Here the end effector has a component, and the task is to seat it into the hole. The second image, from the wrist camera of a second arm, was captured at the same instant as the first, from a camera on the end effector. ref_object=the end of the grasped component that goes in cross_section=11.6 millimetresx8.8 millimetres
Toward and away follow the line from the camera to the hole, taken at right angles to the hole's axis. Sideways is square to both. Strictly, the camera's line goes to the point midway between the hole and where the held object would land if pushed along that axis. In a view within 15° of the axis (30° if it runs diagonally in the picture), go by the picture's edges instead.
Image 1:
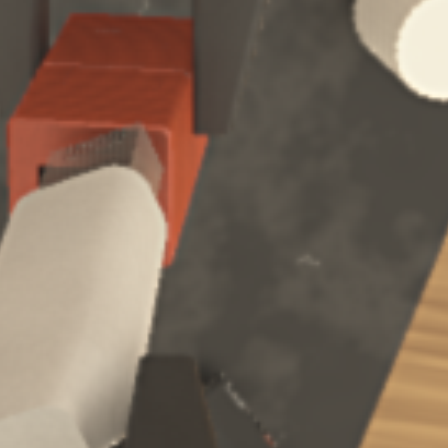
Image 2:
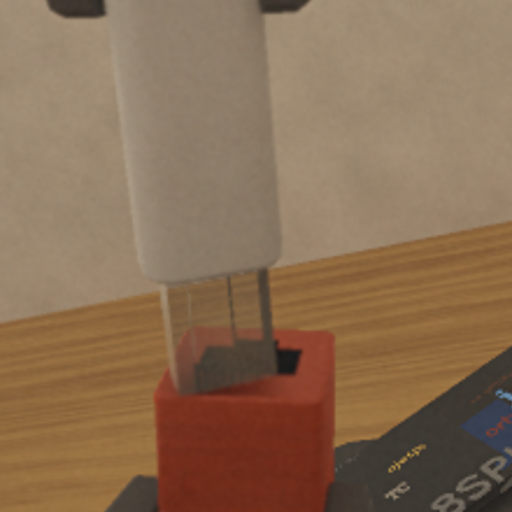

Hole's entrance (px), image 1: [89, 195]
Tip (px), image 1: [107, 159]
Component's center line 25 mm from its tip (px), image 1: [77, 270]
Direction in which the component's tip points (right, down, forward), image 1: [0.00, -0.32, 0.95]
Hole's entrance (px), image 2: [250, 360]
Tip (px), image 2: [223, 375]
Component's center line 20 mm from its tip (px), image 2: [207, 219]
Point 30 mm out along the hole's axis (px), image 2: [246, 128]
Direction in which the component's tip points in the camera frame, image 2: [0.03, 0.95, 0.32]
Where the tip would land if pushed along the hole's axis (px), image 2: [223, 379]
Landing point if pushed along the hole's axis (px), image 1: [108, 157]
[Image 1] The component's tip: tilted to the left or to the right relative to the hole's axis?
Left
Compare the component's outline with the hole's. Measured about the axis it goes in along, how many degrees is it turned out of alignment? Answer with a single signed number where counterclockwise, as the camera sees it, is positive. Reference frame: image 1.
+22 degrees
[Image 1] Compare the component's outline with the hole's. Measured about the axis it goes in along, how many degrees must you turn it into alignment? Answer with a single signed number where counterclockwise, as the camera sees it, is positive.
-22 degrees
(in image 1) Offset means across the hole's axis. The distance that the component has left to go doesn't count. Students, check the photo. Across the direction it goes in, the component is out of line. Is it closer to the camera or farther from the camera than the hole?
Closer
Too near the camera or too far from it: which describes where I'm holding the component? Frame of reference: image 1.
Too near the camera.
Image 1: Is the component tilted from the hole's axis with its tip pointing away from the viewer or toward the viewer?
Away
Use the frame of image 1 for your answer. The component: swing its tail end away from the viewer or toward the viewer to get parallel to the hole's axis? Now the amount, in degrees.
2° away
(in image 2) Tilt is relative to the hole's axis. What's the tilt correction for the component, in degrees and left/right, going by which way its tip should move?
4° left
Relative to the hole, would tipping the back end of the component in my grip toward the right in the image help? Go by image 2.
Yes
